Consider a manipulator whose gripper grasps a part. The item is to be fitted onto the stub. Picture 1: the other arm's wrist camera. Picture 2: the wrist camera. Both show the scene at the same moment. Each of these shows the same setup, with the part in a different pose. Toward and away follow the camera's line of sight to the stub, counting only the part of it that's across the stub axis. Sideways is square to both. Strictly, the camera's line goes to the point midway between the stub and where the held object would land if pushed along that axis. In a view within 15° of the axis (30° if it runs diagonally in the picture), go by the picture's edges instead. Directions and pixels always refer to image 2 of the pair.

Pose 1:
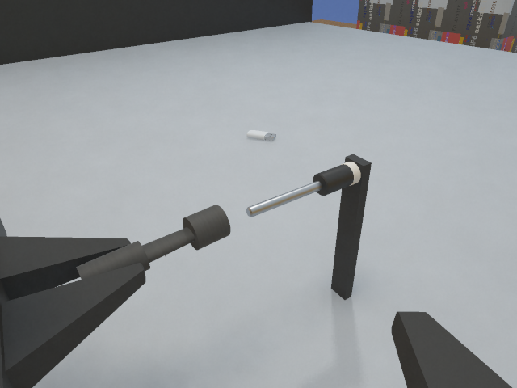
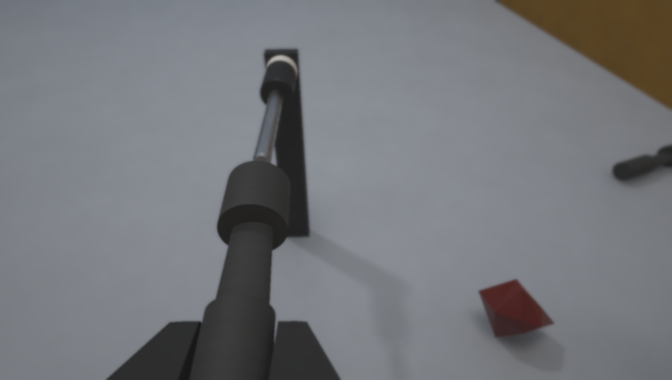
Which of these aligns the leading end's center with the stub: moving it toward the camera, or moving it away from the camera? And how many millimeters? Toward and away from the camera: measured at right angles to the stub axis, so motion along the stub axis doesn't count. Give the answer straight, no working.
Away, 3.3 mm
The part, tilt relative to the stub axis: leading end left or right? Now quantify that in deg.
Left, 2°

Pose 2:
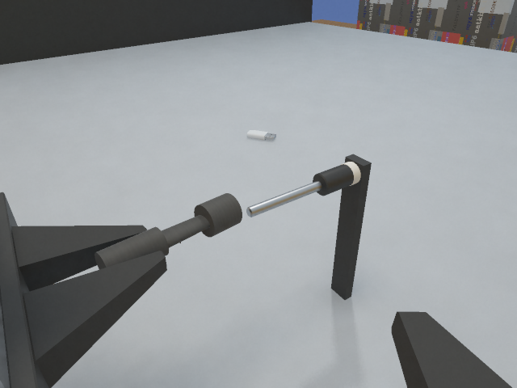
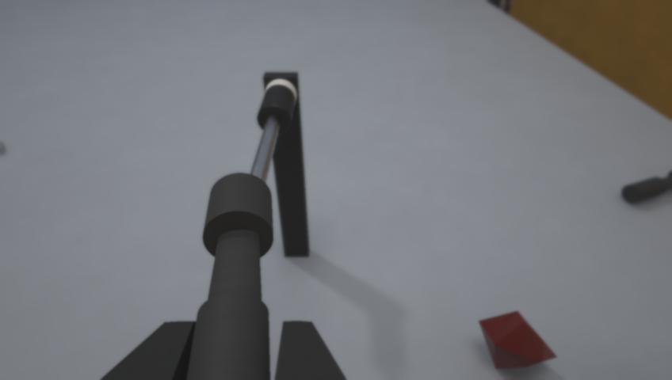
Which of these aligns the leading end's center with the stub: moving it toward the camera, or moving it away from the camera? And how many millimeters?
Away, 4.6 mm
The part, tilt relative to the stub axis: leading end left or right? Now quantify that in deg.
Left, 8°

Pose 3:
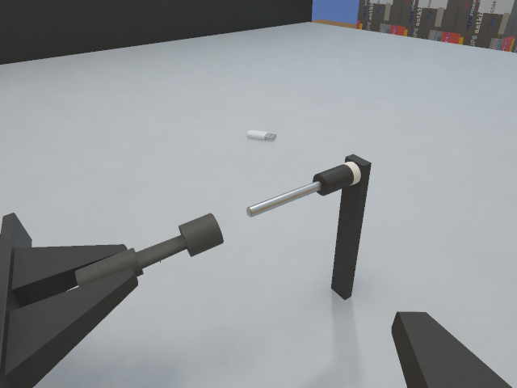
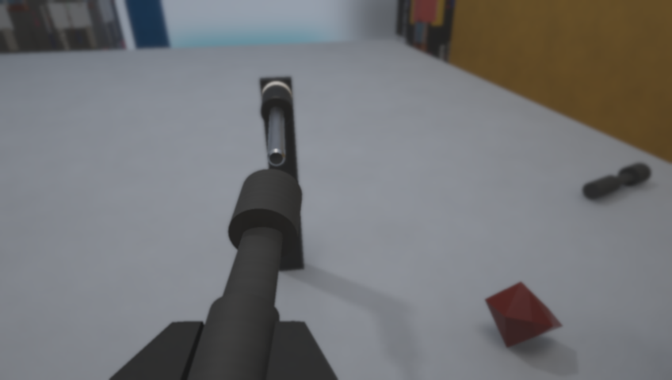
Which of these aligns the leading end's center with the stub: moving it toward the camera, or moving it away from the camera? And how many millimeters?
Toward, 2.8 mm
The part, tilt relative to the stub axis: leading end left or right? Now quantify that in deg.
Right, 7°
